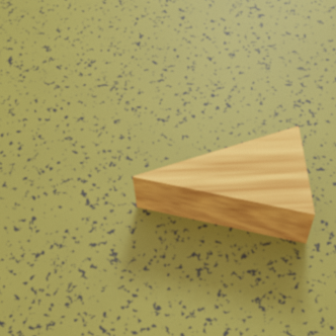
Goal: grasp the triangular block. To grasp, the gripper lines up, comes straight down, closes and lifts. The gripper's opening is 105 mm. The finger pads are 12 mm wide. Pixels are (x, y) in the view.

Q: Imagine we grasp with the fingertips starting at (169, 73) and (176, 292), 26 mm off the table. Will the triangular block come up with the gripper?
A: No.
